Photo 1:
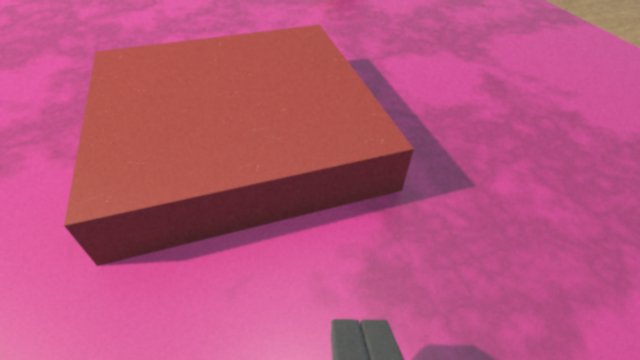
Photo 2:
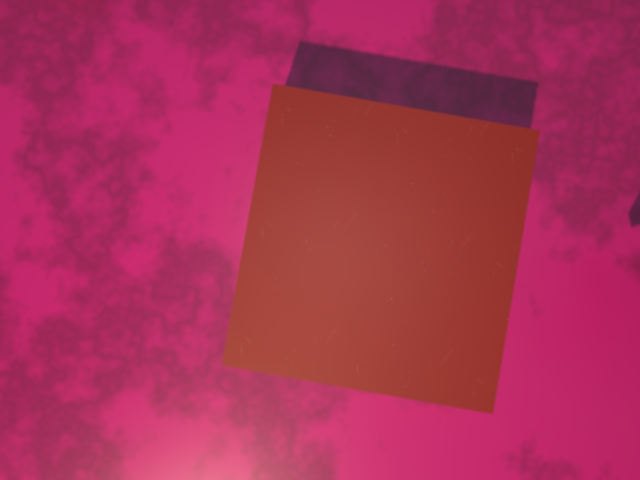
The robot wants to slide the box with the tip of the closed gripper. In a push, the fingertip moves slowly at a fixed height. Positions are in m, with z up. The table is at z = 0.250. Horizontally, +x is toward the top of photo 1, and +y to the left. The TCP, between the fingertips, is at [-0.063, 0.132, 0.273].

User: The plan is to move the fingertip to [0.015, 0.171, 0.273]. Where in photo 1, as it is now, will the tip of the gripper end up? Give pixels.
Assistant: [258, 150]

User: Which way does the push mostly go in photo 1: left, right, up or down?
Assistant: up

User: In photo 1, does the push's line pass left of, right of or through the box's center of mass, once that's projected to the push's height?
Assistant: Through it

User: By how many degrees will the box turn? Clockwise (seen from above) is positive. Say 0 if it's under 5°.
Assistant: 0

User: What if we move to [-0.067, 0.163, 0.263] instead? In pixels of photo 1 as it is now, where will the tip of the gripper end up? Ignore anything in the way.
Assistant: [256, 355]

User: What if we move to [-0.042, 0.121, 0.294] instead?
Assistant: [399, 230]

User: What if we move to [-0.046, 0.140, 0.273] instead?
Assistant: [330, 276]

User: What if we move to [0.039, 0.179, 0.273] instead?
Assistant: [248, 117]
